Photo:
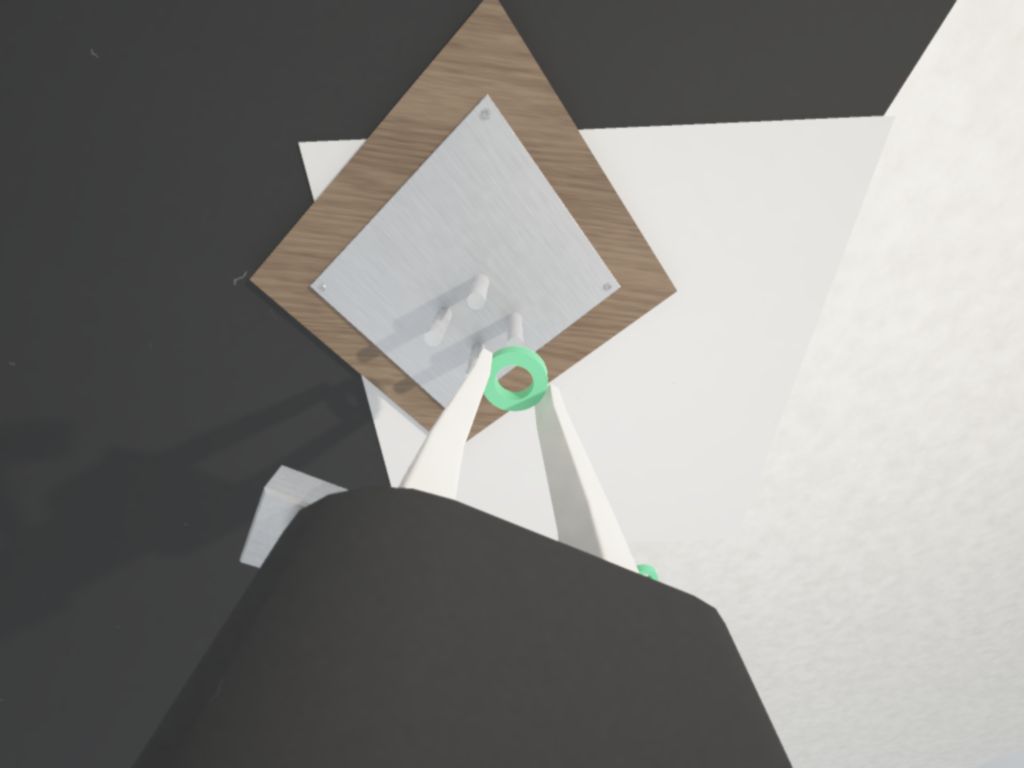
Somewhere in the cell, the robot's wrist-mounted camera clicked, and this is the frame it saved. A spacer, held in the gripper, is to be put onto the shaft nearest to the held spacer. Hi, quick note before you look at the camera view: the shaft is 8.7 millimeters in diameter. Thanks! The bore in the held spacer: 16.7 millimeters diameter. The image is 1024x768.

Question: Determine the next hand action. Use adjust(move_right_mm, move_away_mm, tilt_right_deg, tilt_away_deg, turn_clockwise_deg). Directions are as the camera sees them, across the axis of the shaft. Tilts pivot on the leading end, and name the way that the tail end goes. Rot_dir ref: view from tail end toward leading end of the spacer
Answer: adjust(0.7, -0.1, 3, 1, 0)

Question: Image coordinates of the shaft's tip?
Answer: (515, 344)

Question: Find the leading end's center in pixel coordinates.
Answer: (514, 375)

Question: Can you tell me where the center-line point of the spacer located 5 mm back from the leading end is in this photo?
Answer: (514, 380)

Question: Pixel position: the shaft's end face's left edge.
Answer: (507, 345)

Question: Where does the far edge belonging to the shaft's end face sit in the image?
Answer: (515, 352)

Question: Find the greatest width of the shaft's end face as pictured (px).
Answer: 17

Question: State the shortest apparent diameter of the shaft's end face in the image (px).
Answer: 15

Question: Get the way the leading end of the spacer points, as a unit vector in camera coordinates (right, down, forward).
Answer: [0.05, -0.47, 0.88]

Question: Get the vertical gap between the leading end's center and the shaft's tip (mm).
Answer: 35

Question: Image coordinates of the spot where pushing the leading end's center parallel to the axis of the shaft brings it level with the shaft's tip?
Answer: (514, 345)
